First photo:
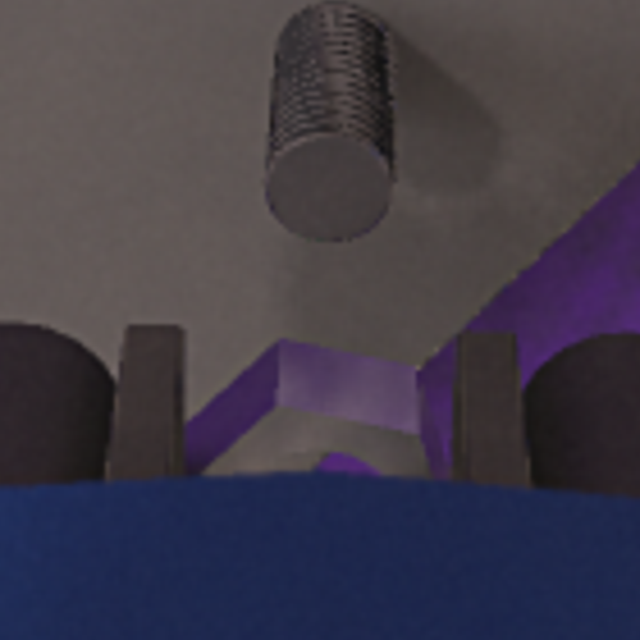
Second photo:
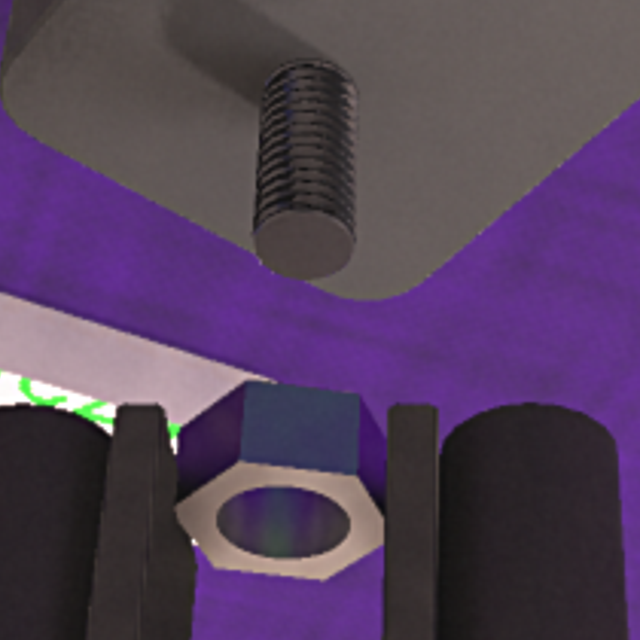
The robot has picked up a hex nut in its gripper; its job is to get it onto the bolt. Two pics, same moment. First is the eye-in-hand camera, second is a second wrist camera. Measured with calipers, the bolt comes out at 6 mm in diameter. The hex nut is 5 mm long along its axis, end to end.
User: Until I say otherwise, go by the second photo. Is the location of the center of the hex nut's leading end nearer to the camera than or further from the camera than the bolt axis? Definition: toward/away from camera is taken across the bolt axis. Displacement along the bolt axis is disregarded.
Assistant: nearer
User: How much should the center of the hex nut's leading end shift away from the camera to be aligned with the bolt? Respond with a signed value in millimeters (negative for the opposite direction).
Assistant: 2.6
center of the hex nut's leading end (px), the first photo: (319, 447)
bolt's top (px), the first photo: (328, 189)
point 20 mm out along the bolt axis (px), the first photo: (316, 460)
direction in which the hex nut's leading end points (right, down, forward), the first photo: [0.00, -0.39, 0.92]
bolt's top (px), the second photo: (303, 247)
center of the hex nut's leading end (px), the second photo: (288, 438)
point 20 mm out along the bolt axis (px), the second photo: (290, 538)
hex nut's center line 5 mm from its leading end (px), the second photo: (283, 521)
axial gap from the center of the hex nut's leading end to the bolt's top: 15.7 mm
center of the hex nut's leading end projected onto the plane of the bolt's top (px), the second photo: (299, 215)
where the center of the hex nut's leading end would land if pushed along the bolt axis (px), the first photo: (329, 238)
